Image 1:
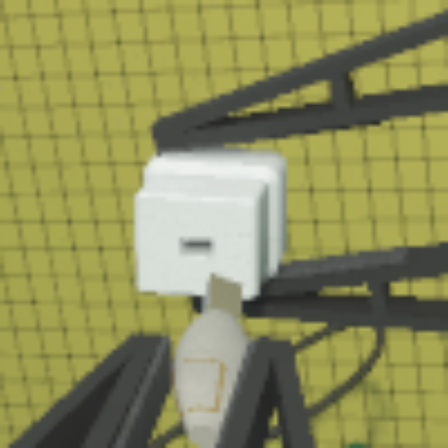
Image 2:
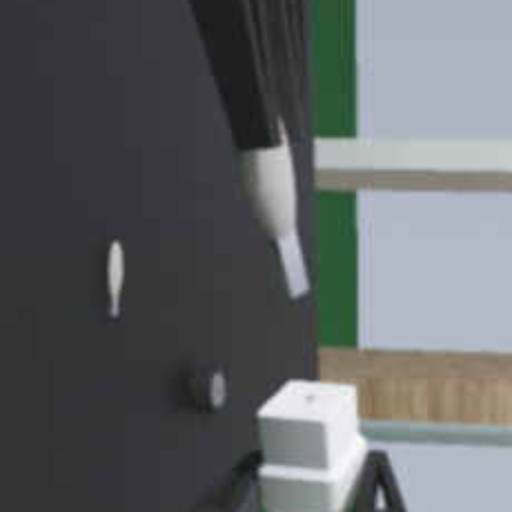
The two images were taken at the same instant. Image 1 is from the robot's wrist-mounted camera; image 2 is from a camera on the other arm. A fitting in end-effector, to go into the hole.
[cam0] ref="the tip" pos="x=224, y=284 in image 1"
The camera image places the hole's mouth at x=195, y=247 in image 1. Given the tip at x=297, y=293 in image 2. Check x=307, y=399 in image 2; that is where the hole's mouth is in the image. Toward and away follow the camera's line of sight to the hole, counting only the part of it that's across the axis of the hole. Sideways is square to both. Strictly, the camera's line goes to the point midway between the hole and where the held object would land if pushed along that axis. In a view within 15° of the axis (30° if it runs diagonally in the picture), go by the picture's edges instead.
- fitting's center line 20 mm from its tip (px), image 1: x=217, y=357
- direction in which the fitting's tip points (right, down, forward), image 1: [-0.09, -0.45, 0.89]
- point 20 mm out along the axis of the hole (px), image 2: x=297, y=305
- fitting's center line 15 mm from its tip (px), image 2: x=276, y=210
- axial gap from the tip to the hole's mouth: 24.9 mm
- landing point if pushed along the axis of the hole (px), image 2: x=310, y=417
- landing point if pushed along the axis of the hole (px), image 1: x=254, y=226

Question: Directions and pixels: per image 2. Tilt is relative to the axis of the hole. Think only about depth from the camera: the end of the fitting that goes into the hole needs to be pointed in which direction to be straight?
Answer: Toward the camera

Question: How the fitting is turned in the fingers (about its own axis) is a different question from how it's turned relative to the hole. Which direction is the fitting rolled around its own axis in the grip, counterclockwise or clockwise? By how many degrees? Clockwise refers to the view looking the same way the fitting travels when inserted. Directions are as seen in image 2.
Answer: Can't tell exactly from this view: probably between 37 degrees clockwise and 1 degree clockwise. A closer look or another angle would help.

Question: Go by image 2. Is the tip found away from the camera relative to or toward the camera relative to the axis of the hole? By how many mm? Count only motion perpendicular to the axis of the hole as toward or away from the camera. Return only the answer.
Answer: toward, 9.4 mm

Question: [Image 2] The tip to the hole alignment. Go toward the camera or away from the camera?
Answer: away

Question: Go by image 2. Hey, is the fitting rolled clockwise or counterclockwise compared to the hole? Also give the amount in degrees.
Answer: Can't tell exactly from this view: somewhere between 28 degrees clockwise and 9 degrees counterclockwise. I'd look again from closer, or from another side.

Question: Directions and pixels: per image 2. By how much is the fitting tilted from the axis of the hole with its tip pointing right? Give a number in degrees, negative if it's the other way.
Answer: 7

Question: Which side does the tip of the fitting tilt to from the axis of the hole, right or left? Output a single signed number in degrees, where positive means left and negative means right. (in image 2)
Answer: -7

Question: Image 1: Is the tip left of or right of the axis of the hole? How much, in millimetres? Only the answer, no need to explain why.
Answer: right, 5.9 mm
